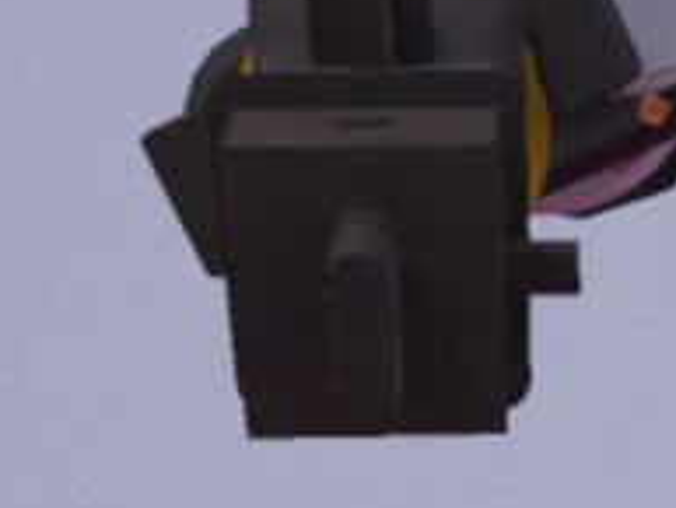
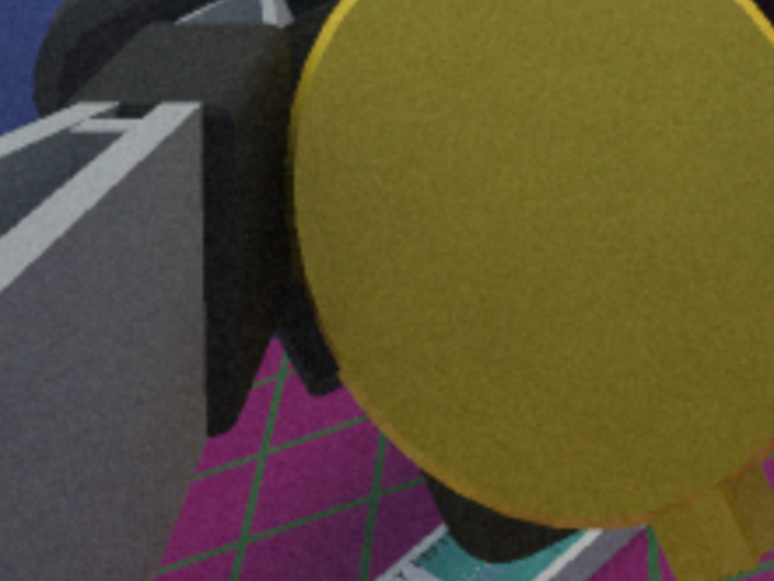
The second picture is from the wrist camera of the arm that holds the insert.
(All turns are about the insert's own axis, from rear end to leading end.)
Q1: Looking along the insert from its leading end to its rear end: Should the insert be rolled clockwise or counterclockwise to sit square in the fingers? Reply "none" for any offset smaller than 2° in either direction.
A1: counterclockwise
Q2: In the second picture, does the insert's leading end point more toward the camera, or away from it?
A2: away
